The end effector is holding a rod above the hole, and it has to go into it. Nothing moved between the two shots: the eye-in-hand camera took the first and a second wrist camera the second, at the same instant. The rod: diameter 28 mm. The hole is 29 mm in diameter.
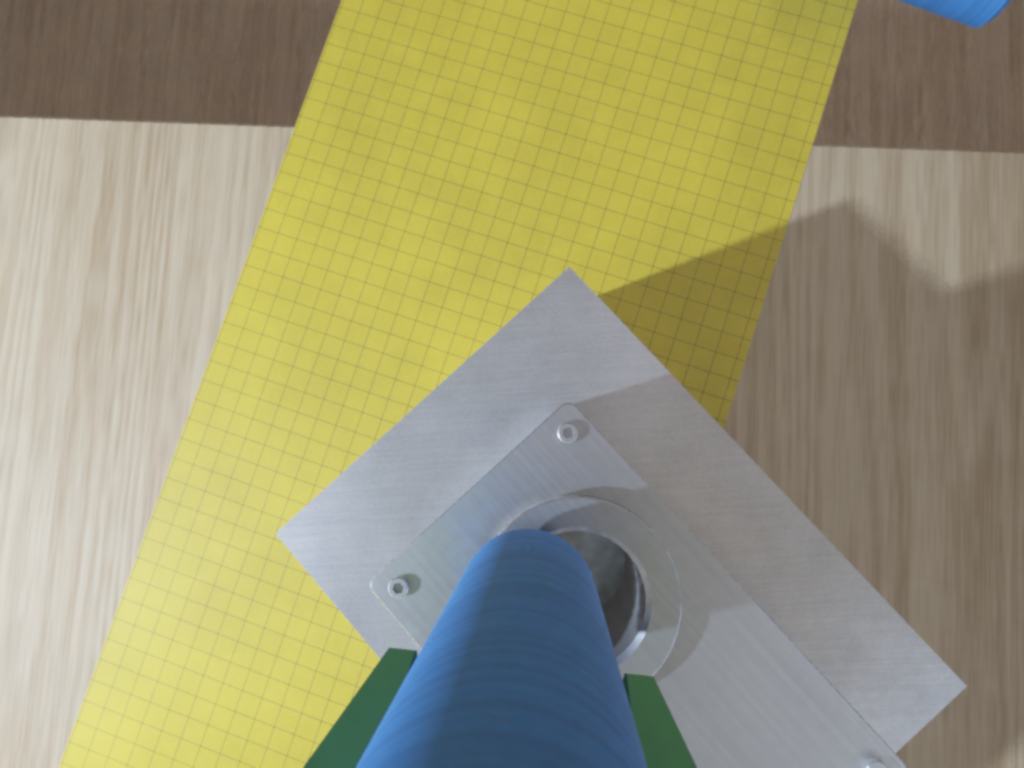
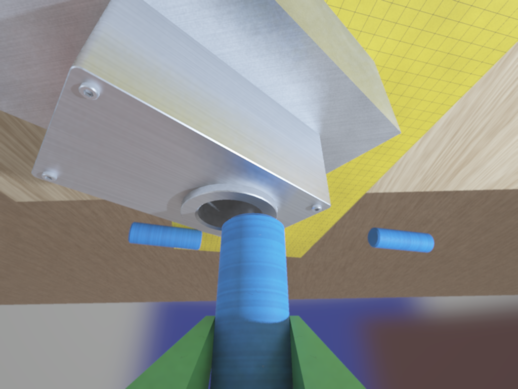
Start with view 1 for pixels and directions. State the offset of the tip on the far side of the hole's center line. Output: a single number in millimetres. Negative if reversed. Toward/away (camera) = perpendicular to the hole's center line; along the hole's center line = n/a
-2.5
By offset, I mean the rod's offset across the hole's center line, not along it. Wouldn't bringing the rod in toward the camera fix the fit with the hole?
No
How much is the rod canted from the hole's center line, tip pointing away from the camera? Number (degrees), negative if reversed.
0
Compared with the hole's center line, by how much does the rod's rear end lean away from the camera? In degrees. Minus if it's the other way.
0
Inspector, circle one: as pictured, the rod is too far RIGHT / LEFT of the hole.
Left
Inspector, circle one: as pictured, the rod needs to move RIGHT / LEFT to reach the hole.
Right
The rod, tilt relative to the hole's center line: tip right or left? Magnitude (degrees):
0 degrees
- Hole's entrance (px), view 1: [578, 600]
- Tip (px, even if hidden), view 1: [528, 595]
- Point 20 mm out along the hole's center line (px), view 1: [584, 636]
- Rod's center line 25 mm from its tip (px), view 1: [523, 642]
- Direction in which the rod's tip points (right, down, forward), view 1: [0.05, 0.07, 1.00]
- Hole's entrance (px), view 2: [229, 217]
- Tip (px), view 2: [253, 225]
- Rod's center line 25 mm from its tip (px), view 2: [252, 281]
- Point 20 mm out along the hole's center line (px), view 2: [227, 259]
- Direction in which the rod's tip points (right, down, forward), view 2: [-0.01, -0.84, 0.54]
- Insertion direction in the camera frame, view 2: [-0.01, -0.84, 0.54]
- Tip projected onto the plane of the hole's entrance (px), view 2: [253, 218]
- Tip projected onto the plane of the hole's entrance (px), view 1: [529, 589]
